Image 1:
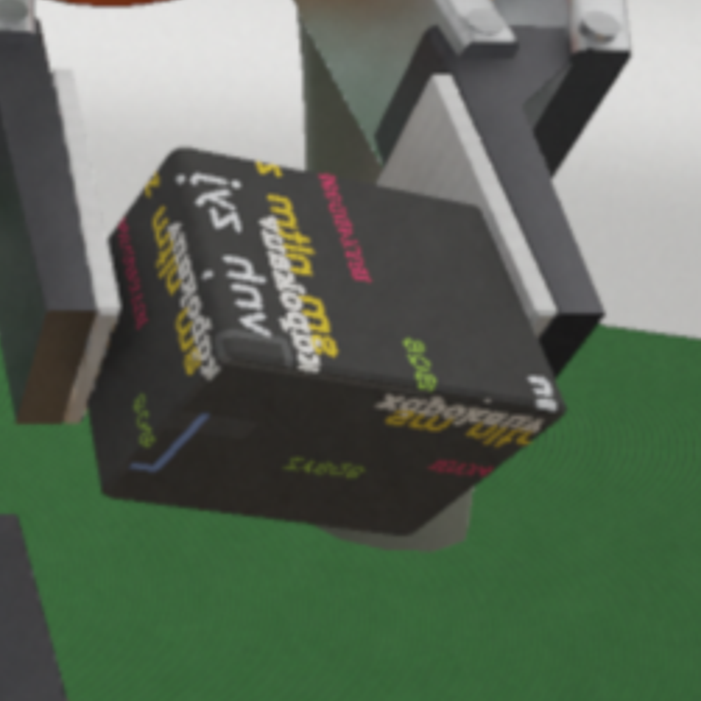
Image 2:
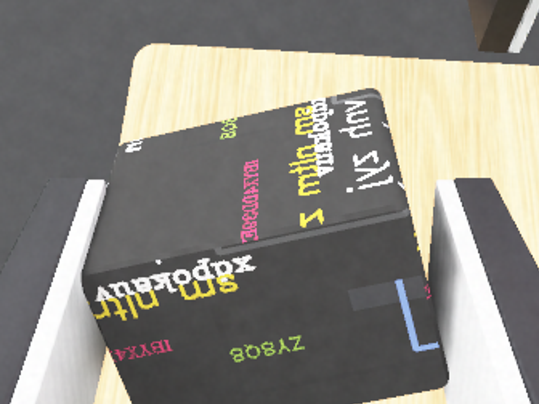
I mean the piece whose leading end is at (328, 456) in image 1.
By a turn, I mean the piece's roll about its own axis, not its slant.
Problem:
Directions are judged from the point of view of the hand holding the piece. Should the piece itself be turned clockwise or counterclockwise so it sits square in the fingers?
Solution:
clockwise
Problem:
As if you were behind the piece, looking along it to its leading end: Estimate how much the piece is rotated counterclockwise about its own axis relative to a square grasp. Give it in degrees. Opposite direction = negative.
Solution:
14
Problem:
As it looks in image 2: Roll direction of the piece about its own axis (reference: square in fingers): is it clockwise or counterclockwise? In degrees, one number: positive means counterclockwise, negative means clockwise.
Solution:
14
